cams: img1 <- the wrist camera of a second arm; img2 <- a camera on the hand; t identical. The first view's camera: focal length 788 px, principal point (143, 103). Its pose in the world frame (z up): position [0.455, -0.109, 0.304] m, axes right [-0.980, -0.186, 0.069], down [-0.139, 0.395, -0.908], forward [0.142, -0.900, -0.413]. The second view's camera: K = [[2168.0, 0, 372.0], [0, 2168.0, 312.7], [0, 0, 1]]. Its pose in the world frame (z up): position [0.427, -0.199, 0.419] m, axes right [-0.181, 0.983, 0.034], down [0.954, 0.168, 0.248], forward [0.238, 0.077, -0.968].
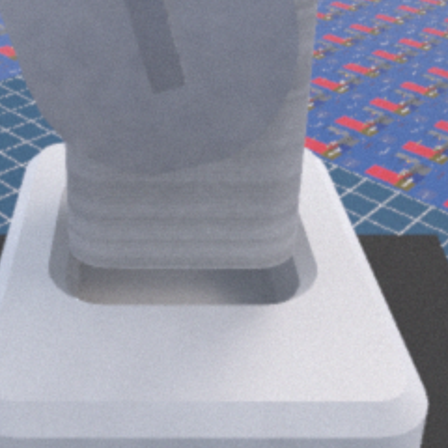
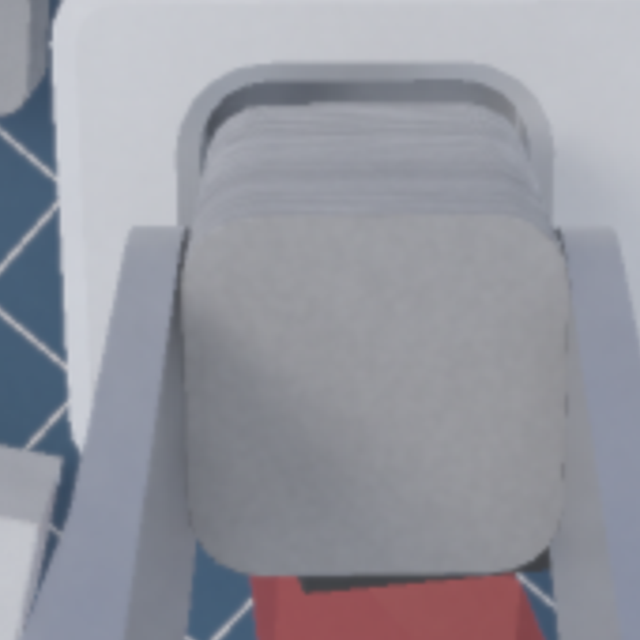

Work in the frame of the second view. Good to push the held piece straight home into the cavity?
Yes. It's lined up and straight, so guide it straight in.
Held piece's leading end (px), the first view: (178, 207)
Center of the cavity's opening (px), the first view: (179, 226)
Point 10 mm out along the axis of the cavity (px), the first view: (181, 150)
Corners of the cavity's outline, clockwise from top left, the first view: (78, 173), (272, 173), (309, 294), (59, 294)
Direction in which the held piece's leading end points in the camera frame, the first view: [0.00, 0.92, 0.40]
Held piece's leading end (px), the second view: (366, 258)
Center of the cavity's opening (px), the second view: (365, 246)
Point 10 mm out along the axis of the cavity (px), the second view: (368, 285)
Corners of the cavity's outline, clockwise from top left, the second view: (196, 86), (532, 84), (526, 398), (205, 402)
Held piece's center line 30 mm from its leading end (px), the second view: (375, 393)
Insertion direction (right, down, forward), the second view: [-0.02, -0.31, 0.95]
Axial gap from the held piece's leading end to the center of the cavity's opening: 3 mm
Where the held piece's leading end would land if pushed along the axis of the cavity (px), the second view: (365, 248)
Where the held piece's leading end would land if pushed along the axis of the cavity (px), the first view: (178, 226)
